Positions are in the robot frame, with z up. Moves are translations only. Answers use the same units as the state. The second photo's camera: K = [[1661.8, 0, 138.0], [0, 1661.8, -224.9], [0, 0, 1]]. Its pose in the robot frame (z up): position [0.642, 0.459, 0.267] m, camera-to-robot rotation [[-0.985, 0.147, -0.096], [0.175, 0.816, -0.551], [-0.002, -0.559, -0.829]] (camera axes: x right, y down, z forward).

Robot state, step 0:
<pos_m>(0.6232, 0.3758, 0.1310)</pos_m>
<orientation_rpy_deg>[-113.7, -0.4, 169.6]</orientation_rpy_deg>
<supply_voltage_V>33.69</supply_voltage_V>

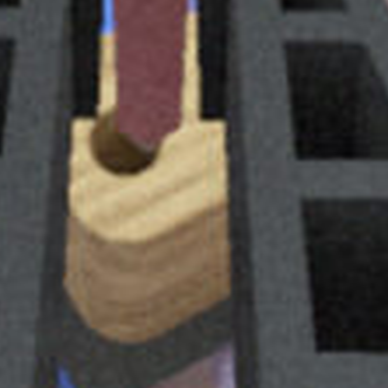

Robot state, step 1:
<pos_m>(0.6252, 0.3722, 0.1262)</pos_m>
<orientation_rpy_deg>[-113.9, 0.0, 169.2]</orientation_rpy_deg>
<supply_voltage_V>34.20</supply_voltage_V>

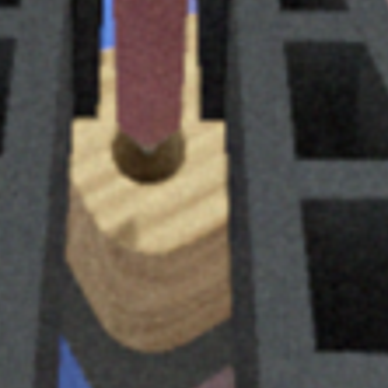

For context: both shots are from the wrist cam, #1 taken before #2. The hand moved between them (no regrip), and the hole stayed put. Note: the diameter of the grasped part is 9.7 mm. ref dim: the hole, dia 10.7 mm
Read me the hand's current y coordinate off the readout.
0.3722
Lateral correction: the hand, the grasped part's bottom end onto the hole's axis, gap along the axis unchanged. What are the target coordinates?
(0.6244, 0.3680, 0.1262)
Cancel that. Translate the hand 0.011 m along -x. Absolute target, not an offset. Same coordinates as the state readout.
(0.6142, 0.3722, 0.1262)
